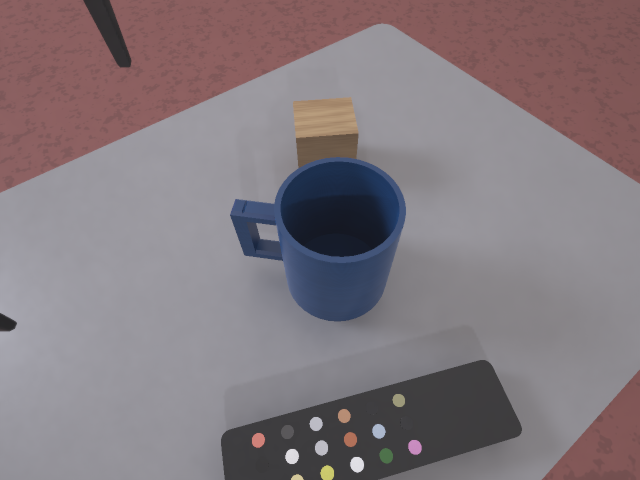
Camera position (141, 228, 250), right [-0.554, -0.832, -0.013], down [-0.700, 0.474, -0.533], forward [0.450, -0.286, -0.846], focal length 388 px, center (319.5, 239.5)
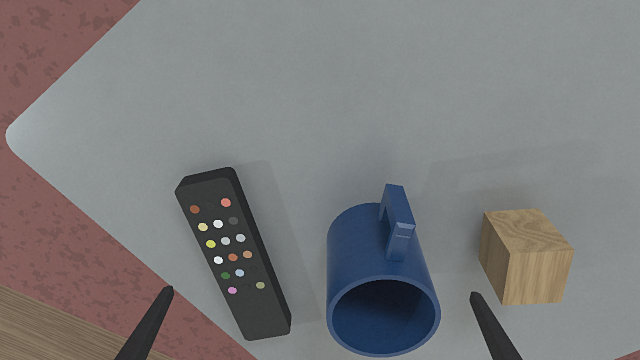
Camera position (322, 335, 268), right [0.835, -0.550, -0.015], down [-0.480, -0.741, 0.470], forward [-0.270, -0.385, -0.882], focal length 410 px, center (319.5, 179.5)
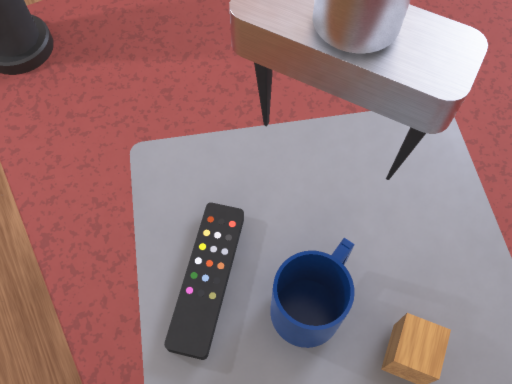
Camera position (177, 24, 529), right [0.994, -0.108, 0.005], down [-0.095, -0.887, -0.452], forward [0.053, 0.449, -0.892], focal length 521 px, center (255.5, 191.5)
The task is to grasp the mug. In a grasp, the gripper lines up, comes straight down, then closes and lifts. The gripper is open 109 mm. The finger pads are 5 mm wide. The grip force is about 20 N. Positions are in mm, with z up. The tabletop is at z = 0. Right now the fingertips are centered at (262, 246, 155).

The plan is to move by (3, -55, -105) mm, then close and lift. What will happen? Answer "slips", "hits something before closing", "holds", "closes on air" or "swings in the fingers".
holds
